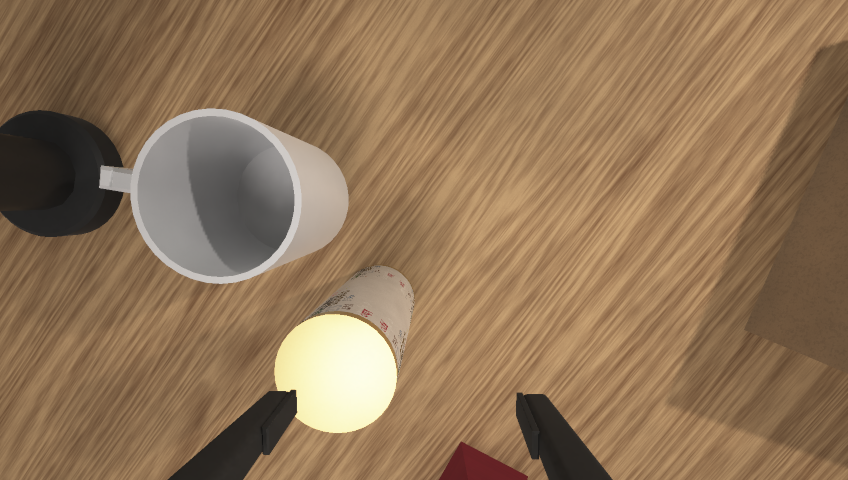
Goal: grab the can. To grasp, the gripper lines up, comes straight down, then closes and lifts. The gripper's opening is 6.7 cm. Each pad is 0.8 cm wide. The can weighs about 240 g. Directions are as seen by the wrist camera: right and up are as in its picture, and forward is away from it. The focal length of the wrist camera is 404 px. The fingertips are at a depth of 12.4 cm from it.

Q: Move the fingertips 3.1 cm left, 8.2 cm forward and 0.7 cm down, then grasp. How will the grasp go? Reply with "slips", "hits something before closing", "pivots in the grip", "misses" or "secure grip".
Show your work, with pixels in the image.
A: Open fingertips: (287, 351) and (418, 352)
Their height above the table: 10.2 cm
Way in: clear.
The fingers overlap it by 3.2 cm from their tips.
Width at the pads: 5.2 cm
Once gripped, the pads press on it head-on.
Weight: about 240 g
Center of mass: (363, 326), 0.3 cm horizontally from the middle of where it's gripped
The pads can hold that.
Answer: secure grip

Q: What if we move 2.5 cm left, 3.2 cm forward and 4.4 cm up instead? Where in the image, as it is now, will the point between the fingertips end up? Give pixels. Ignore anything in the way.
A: (344, 255)

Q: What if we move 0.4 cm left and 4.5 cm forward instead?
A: (400, 359)

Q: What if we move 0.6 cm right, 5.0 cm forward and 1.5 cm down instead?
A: (424, 391)

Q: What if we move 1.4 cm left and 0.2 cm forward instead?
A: (362, 399)

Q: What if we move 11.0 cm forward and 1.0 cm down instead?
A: (414, 343)

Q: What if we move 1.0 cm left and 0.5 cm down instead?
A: (374, 419)

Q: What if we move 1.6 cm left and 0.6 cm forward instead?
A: (356, 395)
